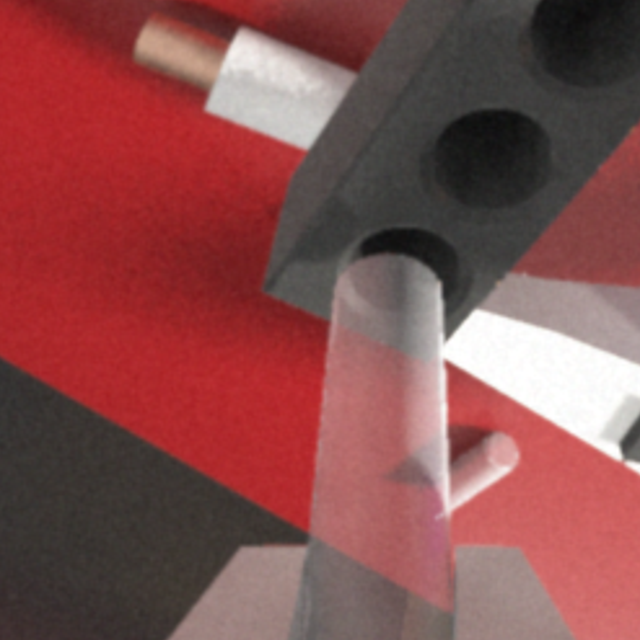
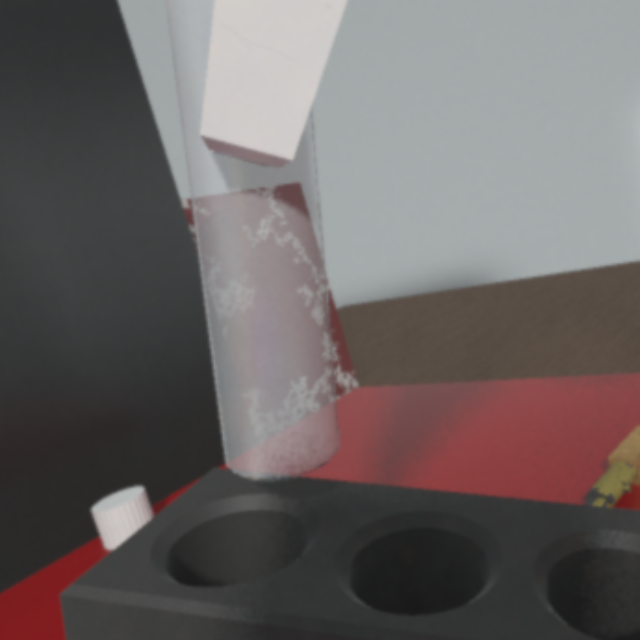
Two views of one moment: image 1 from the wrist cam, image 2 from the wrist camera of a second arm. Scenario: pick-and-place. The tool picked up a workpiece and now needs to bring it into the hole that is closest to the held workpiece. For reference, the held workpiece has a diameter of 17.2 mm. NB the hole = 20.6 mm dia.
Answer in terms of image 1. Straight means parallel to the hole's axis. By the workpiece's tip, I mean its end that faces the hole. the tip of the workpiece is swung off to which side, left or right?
left
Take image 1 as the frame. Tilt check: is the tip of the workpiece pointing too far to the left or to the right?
left
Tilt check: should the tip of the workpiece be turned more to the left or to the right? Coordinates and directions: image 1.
right
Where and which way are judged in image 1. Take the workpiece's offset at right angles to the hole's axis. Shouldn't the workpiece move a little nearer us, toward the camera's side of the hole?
No
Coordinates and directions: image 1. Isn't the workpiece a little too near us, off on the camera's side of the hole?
Yes
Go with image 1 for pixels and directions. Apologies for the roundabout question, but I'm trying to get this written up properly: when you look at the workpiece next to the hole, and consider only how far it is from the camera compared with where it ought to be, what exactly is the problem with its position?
It's too close to the camera
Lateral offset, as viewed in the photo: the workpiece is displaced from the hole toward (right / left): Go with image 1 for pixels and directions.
Left
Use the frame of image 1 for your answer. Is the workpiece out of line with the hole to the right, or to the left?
left
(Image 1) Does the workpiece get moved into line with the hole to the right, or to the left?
right
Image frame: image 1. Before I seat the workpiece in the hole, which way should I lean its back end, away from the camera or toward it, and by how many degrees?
Toward the camera, by 2 degrees.
